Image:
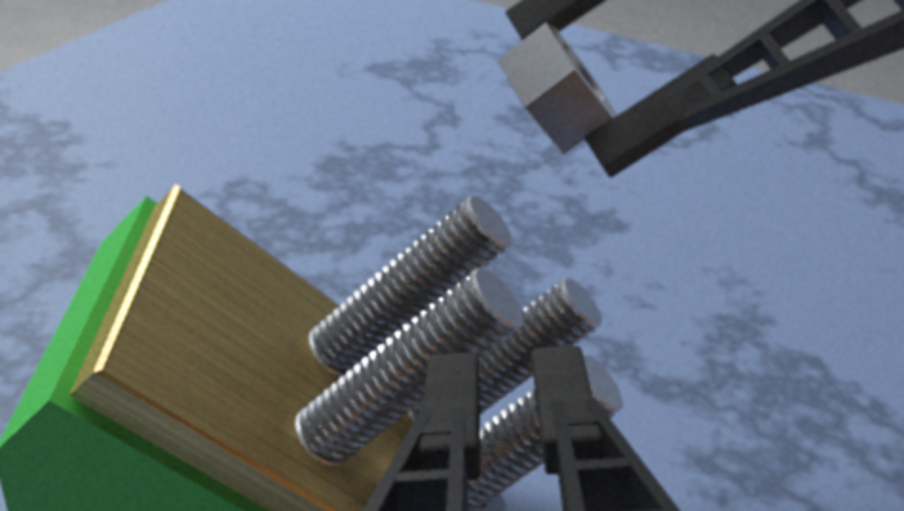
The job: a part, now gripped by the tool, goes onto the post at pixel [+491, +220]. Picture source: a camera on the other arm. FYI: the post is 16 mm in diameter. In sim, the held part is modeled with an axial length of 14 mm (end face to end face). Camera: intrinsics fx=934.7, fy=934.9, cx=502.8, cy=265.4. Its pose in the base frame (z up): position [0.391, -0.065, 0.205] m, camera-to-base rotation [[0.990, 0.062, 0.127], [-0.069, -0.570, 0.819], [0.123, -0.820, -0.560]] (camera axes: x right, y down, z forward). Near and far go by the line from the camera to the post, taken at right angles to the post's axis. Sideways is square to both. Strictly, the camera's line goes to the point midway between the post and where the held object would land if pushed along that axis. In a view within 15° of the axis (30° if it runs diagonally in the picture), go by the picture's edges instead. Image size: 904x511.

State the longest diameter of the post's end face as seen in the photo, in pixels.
61 px
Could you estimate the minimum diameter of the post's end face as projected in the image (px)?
20 px
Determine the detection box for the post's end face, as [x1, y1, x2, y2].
[470, 196, 511, 244]
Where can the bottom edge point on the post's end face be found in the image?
(510, 243)
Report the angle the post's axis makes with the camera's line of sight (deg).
71°
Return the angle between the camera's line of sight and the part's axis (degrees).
82°
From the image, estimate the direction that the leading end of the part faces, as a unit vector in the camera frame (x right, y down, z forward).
[-0.79, 0.55, 0.27]
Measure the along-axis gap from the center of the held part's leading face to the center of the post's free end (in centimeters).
2.5 cm
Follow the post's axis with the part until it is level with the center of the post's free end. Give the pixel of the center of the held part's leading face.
(458, 175)
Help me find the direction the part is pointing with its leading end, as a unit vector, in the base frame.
[-0.71, -0.04, -0.70]
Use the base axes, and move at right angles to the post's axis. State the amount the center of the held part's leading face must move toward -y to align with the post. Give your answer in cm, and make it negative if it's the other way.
0.8
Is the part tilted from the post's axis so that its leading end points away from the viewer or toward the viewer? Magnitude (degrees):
toward, 4°
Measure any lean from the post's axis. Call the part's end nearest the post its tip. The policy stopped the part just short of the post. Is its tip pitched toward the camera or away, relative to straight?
Its tip is pitched toward the camera.
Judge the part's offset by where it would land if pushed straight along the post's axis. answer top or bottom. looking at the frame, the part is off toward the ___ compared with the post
top
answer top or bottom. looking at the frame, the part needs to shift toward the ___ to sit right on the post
bottom
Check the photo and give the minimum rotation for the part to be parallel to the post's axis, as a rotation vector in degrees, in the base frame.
[2, -5, -2]
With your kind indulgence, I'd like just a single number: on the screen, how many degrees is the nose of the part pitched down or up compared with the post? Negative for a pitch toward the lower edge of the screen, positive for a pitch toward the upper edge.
+4°
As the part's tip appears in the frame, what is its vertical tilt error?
Tip tilted up
